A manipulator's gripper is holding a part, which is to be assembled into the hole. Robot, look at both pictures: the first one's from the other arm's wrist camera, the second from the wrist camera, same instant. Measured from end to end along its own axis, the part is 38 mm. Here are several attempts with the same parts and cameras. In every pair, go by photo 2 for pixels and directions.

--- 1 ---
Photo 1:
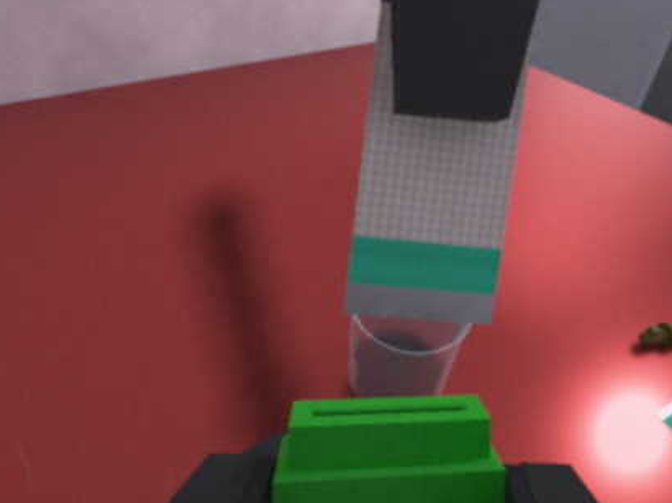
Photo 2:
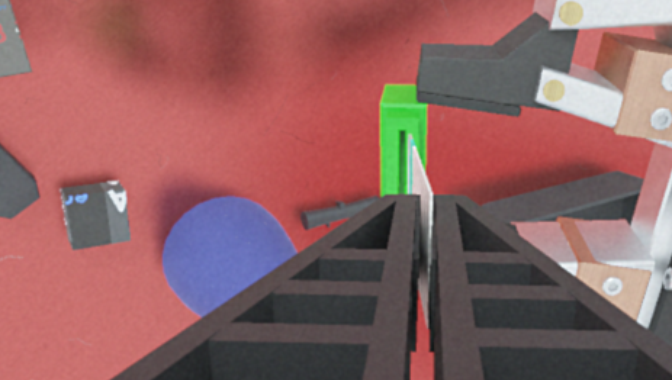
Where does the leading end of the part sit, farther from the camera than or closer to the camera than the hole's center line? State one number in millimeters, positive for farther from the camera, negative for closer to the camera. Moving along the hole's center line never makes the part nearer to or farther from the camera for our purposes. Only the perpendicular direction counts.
-3.3
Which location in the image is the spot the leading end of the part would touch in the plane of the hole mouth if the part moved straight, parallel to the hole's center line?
(410, 163)
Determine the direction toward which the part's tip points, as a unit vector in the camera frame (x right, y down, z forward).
[-0.10, -0.31, 0.95]

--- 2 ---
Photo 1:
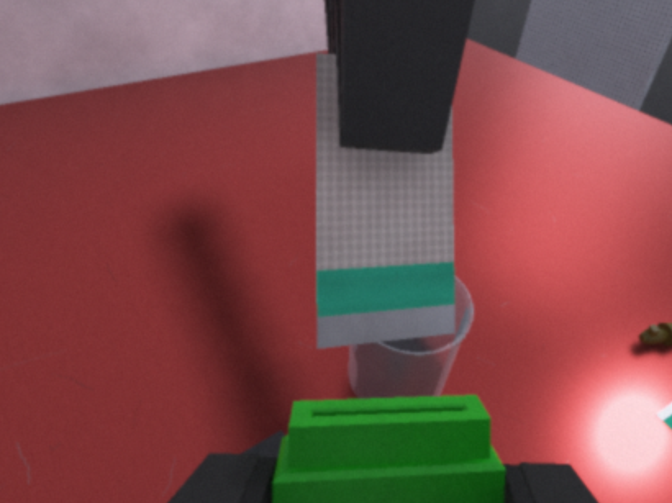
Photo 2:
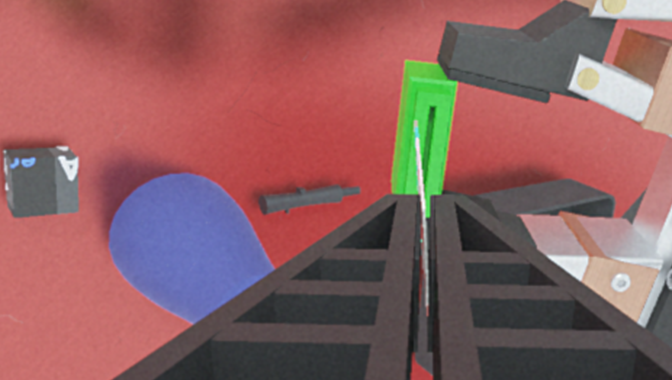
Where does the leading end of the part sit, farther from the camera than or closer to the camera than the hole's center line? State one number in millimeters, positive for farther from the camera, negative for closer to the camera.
-0.5
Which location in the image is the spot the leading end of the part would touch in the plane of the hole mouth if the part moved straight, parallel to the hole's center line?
(415, 156)
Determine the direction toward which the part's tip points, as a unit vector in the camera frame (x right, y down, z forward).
[-0.05, -0.41, 0.91]

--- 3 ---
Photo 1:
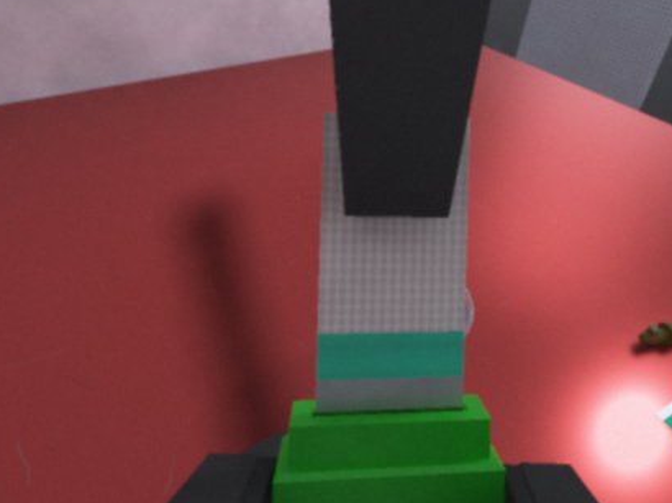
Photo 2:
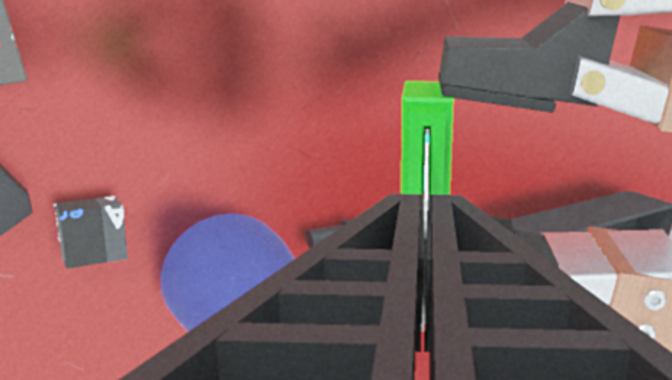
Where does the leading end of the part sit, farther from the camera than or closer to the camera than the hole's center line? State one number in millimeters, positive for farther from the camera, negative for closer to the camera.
0.0
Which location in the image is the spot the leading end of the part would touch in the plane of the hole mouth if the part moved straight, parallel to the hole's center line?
(425, 179)
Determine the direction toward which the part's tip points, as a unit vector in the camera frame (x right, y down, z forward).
[0.00, -0.35, 0.94]

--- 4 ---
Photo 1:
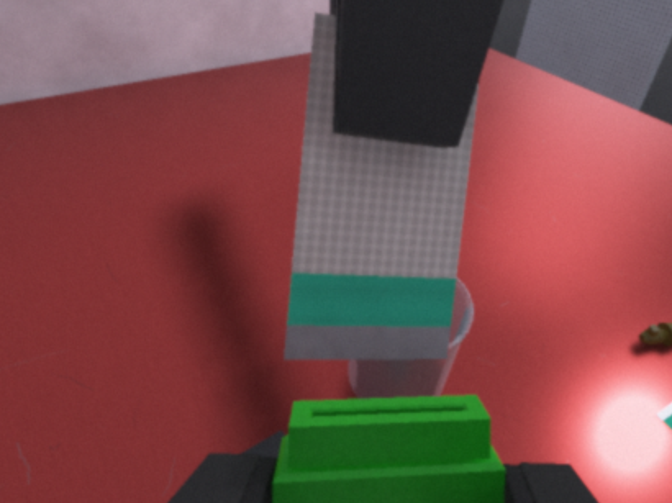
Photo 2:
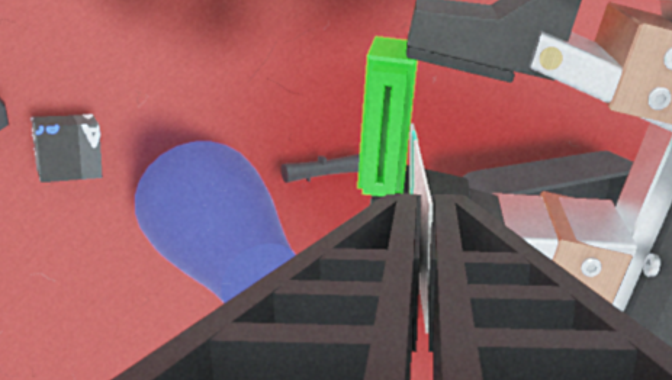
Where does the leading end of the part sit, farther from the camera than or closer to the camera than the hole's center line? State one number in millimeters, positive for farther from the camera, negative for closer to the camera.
3.1
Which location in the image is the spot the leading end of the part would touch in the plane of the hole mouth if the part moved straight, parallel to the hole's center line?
(413, 156)
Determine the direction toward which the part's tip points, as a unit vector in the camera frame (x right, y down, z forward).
[-0.09, -0.38, 0.92]

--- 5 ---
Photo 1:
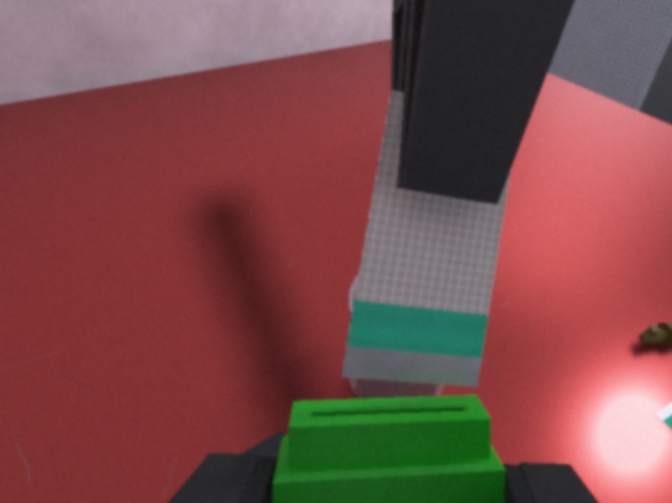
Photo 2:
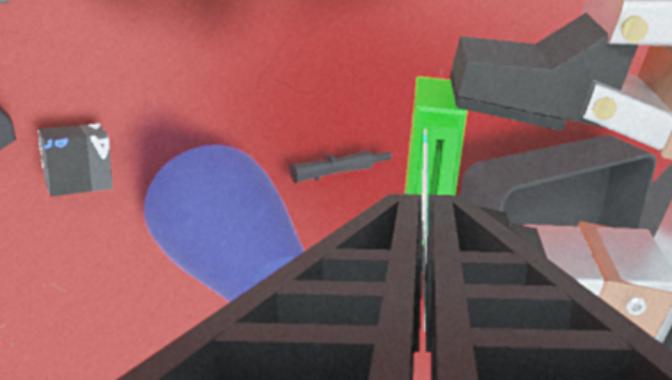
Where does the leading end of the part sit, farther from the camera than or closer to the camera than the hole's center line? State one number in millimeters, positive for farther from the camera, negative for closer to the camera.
-3.3
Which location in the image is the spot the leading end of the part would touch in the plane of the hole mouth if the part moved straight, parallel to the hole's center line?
(425, 173)
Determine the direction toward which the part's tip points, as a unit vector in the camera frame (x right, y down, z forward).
[0.00, -0.35, 0.94]

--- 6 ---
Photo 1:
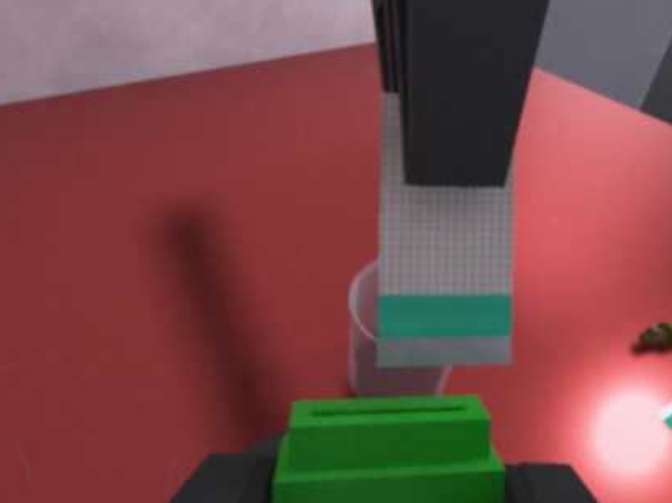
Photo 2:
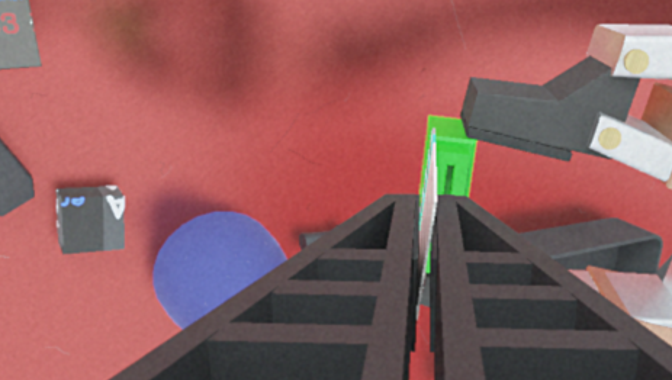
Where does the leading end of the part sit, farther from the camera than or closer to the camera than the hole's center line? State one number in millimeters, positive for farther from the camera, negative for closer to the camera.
-8.7
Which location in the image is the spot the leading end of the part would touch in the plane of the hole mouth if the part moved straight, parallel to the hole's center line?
(426, 172)
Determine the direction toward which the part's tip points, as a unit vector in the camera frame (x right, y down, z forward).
[0.00, -0.36, 0.93]
